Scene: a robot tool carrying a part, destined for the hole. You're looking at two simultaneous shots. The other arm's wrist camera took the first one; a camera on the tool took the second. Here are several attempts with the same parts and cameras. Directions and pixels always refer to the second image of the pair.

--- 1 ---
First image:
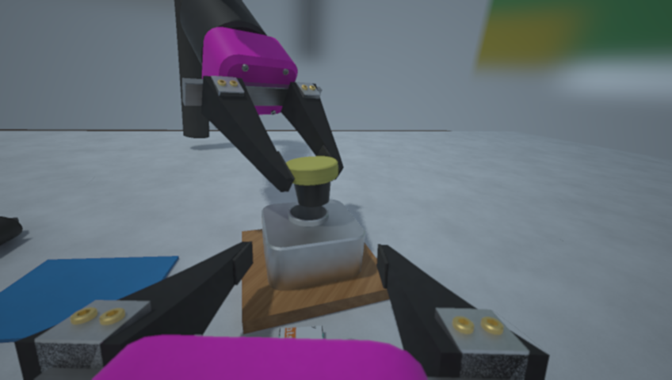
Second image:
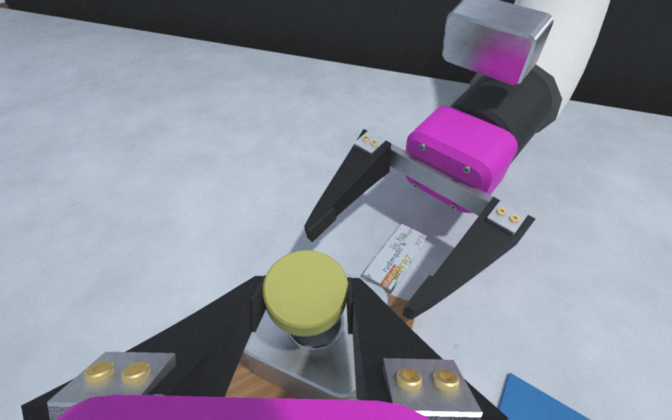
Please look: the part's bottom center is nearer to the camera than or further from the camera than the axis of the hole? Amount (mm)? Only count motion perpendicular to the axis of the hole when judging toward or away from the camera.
1.0 mm further

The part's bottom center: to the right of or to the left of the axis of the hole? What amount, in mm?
4.1 mm left

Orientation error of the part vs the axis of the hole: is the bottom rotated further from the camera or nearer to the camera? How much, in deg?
5 degrees further
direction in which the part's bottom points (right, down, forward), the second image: [-0.06, 0.64, 0.76]

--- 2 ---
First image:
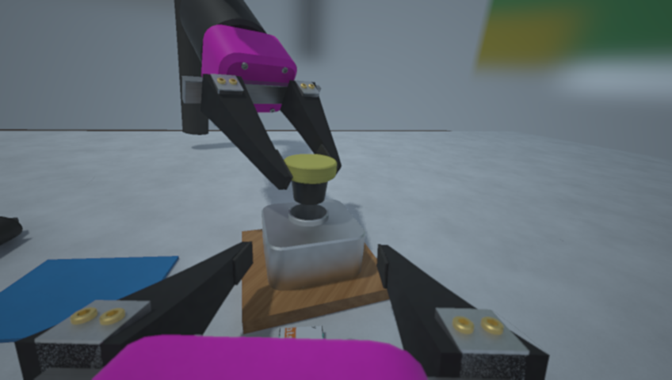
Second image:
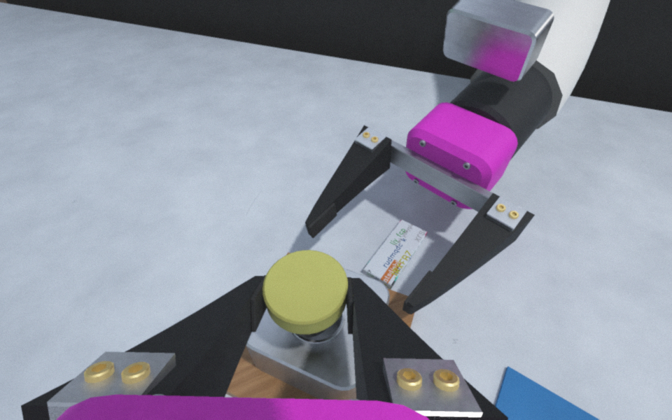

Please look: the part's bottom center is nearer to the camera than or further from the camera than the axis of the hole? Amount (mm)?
3.4 mm nearer

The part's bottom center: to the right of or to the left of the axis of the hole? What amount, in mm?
3.7 mm left

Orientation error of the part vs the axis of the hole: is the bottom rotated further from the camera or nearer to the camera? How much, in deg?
0 degrees
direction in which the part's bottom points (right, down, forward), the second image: [0.00, 0.70, 0.71]

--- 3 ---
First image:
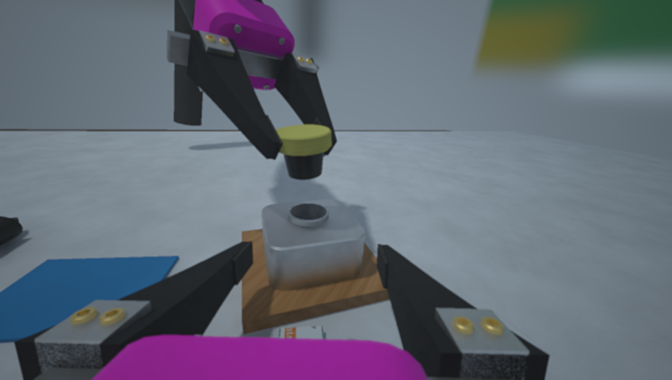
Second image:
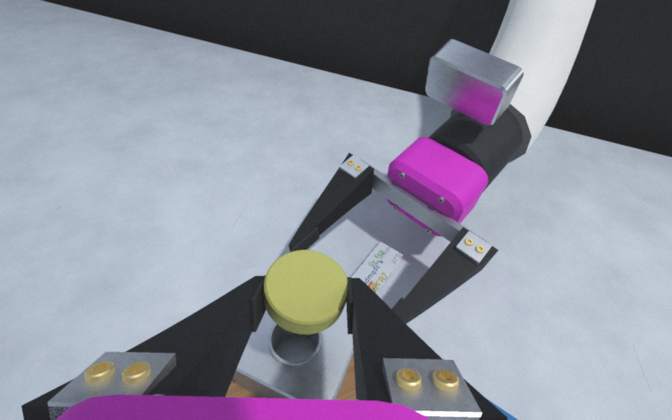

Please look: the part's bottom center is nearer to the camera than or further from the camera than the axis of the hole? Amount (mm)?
1.2 mm nearer

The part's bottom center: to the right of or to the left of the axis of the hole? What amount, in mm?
2.8 mm right
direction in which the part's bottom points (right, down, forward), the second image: [-0.18, 0.69, 0.70]

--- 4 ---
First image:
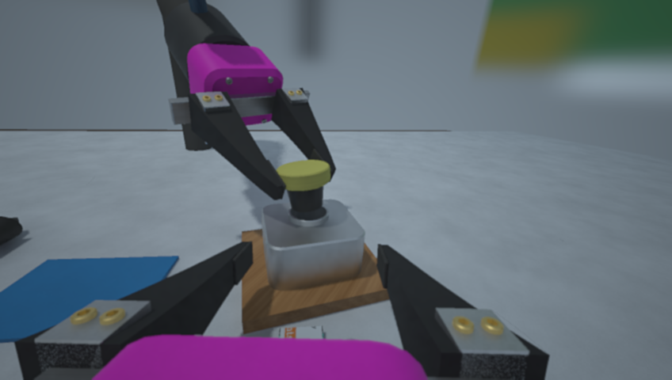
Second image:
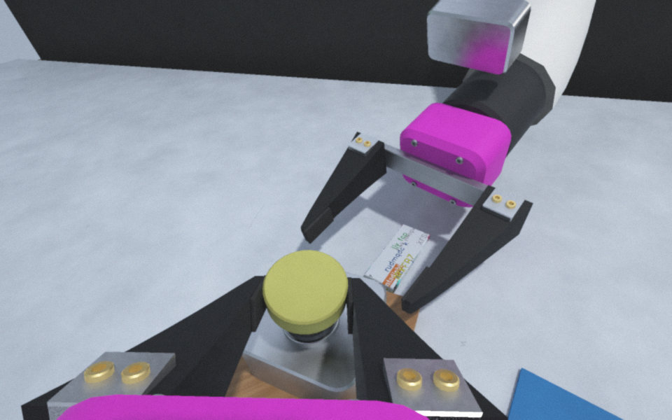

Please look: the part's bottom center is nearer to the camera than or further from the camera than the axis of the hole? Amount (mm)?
1.9 mm nearer

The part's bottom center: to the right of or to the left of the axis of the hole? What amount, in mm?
0.5 mm left

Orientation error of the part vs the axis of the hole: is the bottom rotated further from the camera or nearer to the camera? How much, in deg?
6 degrees further
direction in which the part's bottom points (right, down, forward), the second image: [-0.01, 0.70, 0.71]

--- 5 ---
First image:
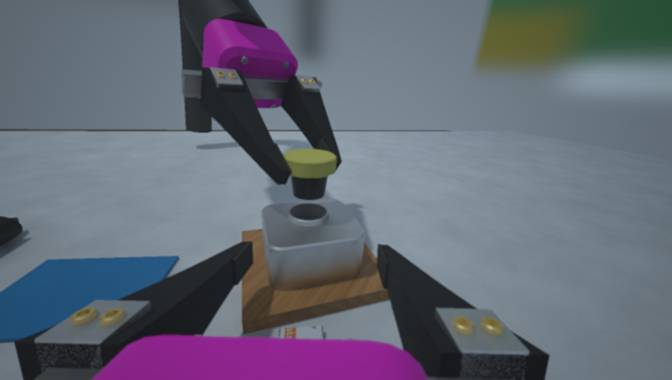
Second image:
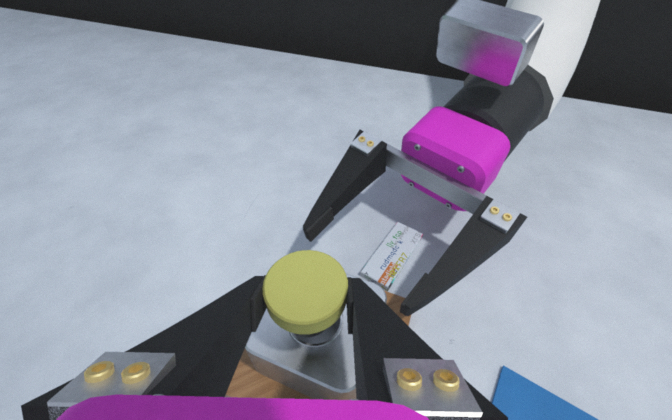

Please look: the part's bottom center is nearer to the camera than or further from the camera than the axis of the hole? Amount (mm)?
3.4 mm nearer

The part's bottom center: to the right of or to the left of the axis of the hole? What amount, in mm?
3.2 mm left

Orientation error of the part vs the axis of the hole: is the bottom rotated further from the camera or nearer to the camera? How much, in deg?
0 degrees
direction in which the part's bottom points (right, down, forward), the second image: [-0.01, 0.70, 0.71]

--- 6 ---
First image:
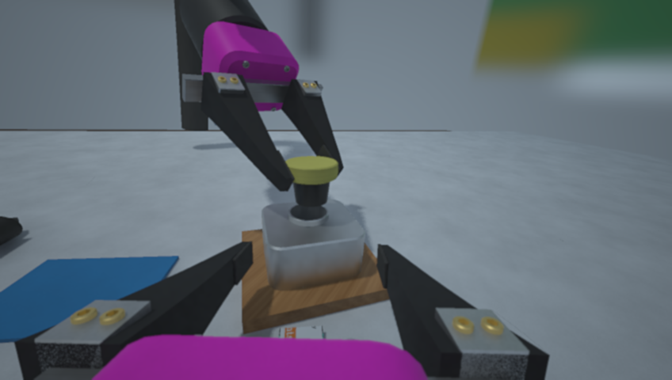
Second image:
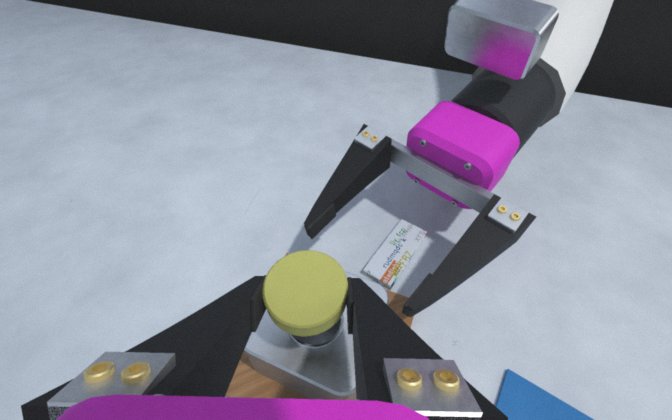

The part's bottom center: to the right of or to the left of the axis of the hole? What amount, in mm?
2.8 mm left

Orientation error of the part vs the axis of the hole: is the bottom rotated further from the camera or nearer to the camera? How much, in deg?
3 degrees further
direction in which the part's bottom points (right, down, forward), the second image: [-0.01, 0.65, 0.76]
